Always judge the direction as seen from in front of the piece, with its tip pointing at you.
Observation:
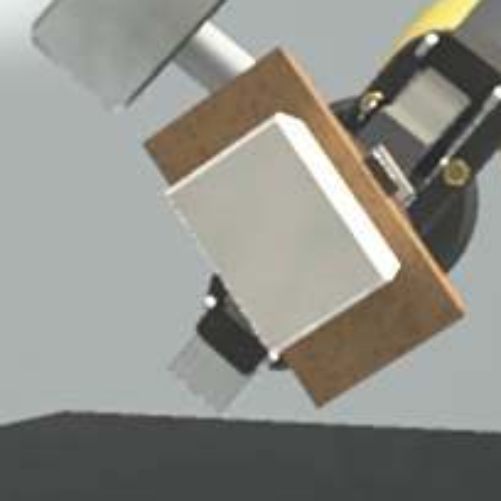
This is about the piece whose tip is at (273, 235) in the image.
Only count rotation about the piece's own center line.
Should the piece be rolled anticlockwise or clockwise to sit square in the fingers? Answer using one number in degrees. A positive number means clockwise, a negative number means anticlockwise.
-16
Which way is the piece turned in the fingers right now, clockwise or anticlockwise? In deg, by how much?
16 deg clockwise
